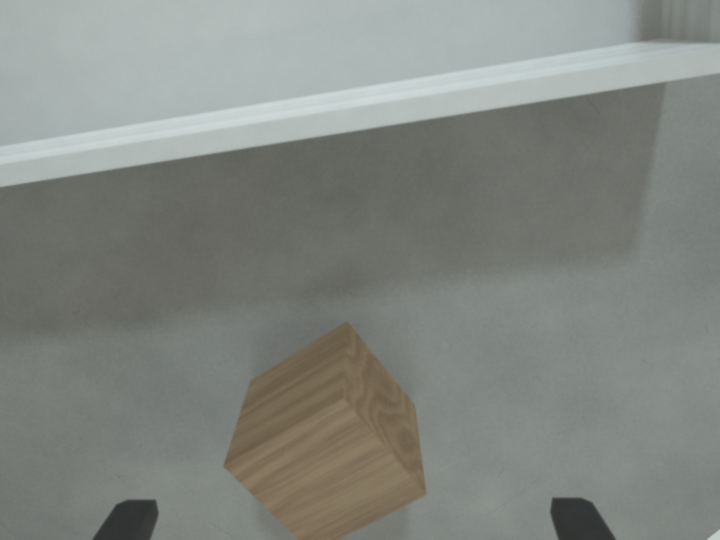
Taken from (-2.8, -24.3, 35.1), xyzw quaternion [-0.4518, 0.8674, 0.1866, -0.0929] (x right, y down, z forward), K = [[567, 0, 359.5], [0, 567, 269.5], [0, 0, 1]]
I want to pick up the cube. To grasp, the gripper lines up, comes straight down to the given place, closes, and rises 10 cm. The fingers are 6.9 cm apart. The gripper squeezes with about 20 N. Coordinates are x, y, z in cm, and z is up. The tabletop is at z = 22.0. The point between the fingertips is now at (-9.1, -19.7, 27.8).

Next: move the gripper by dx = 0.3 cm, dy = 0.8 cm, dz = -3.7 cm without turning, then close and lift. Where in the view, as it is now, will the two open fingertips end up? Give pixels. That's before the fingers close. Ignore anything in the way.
(176, 388) and (468, 386)

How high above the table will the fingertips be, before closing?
2.1 cm

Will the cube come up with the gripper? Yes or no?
No
